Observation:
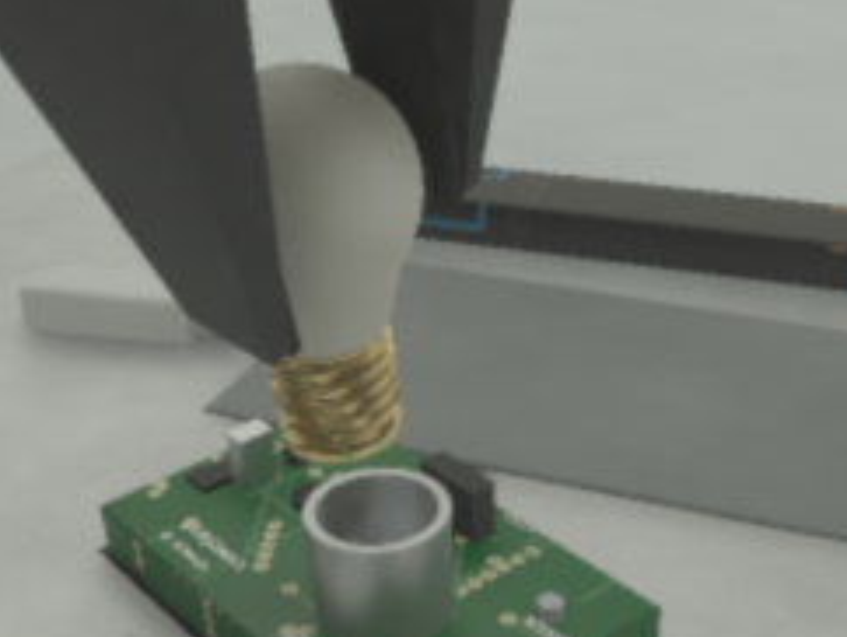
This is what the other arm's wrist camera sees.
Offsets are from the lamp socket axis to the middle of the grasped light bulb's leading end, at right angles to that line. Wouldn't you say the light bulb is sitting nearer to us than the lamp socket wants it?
Yes

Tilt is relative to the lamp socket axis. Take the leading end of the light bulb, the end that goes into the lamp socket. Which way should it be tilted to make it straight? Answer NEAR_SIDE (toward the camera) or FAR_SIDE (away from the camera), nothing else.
NEAR_SIDE

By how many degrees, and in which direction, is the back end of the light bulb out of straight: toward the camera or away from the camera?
4.6°, toward the camera

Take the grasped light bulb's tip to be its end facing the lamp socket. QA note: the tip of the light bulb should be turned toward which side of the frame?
Left

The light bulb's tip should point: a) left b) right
a

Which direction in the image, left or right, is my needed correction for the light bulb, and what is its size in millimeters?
Right, 3.2 mm

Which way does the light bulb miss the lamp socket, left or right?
left

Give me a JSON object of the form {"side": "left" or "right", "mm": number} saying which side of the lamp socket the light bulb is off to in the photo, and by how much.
{"side": "left", "mm": 3.2}
